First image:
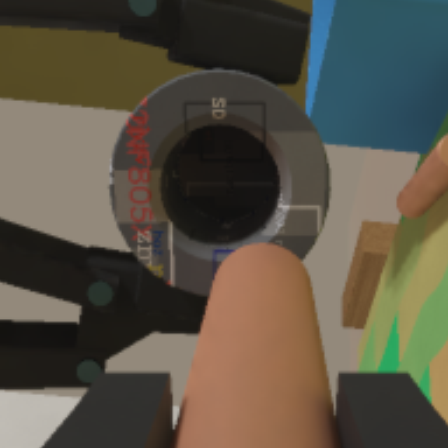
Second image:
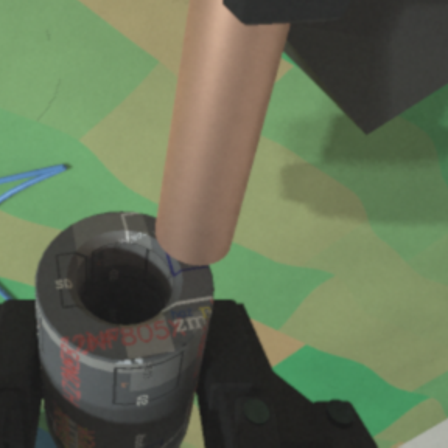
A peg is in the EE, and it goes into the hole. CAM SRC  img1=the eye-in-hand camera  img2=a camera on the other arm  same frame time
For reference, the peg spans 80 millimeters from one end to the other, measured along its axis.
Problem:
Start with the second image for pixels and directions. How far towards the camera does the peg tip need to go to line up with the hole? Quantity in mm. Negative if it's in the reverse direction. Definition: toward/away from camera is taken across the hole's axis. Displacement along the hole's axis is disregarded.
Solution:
12

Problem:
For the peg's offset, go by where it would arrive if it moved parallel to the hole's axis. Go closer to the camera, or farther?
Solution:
Closer.
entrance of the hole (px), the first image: [219, 189]

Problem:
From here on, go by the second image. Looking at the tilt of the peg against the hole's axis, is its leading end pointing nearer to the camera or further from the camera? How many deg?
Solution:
further, 0.4°
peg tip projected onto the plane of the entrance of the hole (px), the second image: [192, 237]
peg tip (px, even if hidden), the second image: [192, 236]
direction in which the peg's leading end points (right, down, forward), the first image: [0.02, -0.39, 0.92]
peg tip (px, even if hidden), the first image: [262, 291]
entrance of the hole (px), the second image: [124, 274]
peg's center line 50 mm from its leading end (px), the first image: [257, 412]
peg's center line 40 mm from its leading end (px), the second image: [225, 75]
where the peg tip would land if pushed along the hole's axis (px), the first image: [262, 291]
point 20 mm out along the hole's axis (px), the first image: [213, 205]
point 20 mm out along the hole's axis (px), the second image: [129, 198]
